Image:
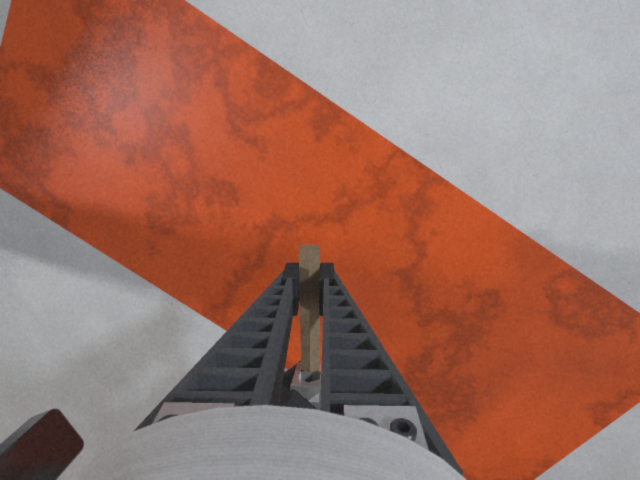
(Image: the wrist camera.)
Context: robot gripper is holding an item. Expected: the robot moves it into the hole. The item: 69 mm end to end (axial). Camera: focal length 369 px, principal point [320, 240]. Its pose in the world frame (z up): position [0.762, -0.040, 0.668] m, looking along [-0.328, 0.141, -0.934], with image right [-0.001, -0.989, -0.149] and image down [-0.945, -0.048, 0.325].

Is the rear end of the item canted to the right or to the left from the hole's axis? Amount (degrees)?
0°
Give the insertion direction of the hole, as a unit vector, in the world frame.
[-1.00, 0.00, 0.01]
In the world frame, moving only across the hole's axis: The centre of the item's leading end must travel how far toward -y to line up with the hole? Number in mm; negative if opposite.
-0.1
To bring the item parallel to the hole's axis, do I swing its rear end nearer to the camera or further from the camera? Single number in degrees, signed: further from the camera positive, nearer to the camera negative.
-3
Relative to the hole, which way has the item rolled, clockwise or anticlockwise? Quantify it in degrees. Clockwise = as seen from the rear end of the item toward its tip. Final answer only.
Anticlockwise, 7°
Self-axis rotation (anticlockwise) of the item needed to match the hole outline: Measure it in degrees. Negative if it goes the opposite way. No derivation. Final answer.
-7
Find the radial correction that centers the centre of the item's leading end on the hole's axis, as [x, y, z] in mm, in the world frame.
[0.0, 0.1, 2.7]
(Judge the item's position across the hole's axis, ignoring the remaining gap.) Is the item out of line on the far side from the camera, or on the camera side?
On the far side from the camera, 2.7 mm.
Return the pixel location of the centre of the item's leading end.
[310, 366]
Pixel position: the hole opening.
[309, 374]
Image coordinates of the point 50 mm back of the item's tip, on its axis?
[309, 282]
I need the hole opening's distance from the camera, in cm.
21.6 cm
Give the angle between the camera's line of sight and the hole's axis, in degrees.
51°
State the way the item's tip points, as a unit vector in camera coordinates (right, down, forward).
[0.00, 0.96, 0.28]
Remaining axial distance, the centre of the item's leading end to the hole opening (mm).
3.3 mm
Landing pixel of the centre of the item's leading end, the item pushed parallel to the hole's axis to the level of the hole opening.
[310, 371]
